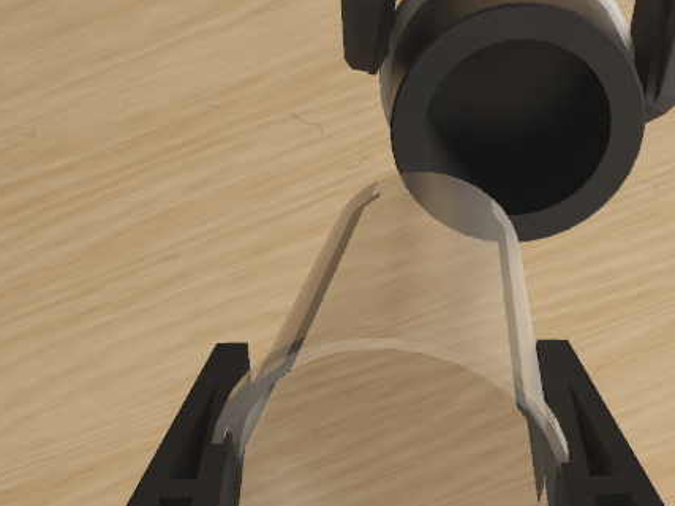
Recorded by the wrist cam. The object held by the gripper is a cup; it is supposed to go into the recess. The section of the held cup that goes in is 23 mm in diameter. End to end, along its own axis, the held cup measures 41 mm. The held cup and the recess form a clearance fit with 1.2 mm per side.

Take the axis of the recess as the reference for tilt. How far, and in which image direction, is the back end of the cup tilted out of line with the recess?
7° to the left
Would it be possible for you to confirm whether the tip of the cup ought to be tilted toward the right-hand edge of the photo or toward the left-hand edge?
It ought to be tilted toward the left-hand edge.
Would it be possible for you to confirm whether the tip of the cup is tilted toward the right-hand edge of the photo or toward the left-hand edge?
It is tilted toward the right-hand edge.
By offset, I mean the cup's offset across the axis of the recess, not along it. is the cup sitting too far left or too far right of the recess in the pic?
too far left
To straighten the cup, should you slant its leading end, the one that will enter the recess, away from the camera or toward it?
away
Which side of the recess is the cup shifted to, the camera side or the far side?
The far side, 2.1 mm.
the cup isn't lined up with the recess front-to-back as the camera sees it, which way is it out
back, away from the camera
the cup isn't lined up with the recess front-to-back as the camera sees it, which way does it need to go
forward, toward the camera
